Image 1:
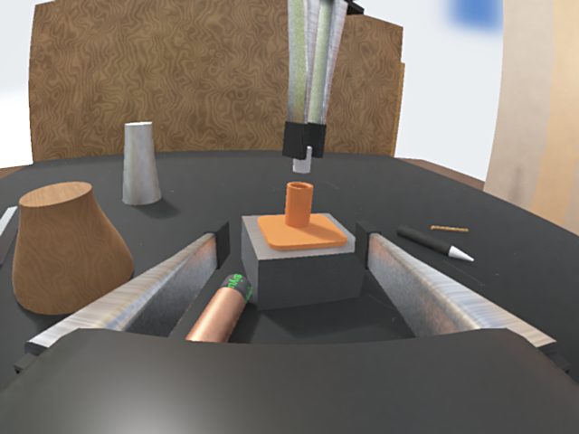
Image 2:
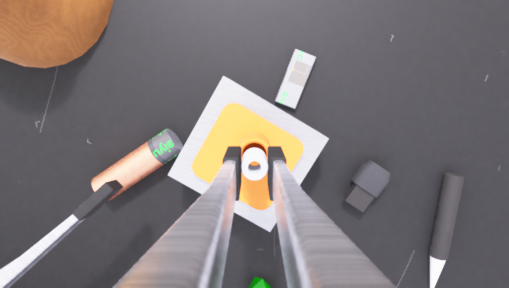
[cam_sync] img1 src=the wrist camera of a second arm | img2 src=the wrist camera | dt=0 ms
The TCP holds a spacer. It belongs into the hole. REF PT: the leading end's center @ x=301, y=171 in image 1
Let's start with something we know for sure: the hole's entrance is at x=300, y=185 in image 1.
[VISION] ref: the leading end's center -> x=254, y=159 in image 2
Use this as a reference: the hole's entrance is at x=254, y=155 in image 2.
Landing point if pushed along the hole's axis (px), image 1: x=300, y=185
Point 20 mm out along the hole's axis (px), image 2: x=254, y=163
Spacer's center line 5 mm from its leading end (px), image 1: x=301, y=164
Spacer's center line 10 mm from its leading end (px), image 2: x=254, y=163
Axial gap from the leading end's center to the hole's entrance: 11.2 mm
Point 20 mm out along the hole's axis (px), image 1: x=302, y=159
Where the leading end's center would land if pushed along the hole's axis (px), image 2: x=254, y=155
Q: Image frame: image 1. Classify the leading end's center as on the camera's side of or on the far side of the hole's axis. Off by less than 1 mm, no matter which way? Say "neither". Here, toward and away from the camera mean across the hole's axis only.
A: neither
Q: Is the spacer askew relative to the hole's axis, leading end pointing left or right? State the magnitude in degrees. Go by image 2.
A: 0.2 degrees left
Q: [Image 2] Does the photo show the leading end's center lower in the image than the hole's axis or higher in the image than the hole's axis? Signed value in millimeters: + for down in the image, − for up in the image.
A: -0.1
